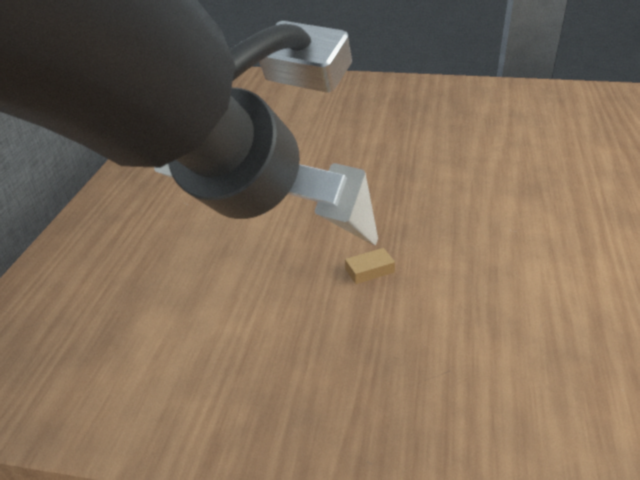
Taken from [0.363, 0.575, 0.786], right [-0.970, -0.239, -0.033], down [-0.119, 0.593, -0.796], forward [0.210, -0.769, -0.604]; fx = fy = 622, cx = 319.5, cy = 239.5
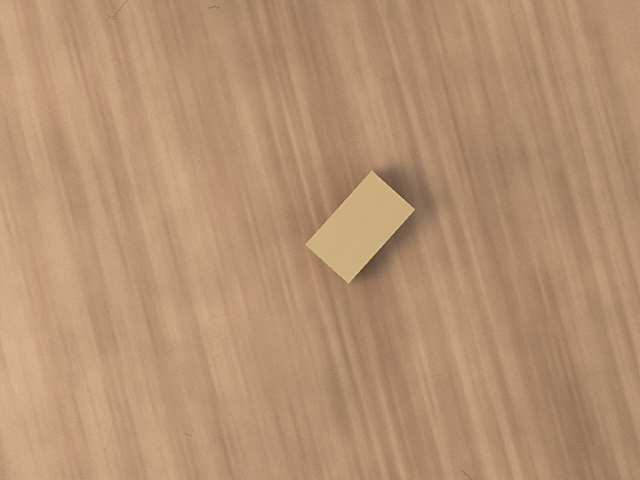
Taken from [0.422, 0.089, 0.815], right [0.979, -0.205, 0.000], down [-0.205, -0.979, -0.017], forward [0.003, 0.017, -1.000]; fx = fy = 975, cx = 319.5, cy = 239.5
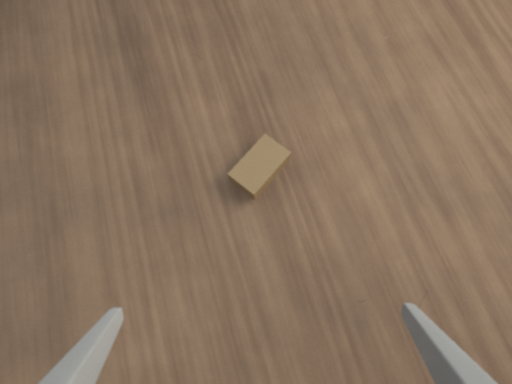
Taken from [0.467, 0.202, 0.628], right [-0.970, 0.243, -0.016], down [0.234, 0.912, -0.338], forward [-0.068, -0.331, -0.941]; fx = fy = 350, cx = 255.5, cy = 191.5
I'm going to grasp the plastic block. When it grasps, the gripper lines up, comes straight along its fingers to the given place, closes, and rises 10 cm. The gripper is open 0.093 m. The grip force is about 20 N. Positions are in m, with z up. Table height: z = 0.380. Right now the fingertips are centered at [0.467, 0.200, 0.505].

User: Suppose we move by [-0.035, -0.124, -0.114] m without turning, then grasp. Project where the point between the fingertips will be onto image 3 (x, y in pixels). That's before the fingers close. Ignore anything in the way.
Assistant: [265, 135]

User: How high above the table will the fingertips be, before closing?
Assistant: 0.011 m

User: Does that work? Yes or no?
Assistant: No

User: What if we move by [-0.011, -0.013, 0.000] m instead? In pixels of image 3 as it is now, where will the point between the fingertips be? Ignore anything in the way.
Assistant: [283, 263]

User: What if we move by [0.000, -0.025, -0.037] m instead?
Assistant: [247, 255]

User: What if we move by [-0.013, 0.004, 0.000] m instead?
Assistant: [302, 312]
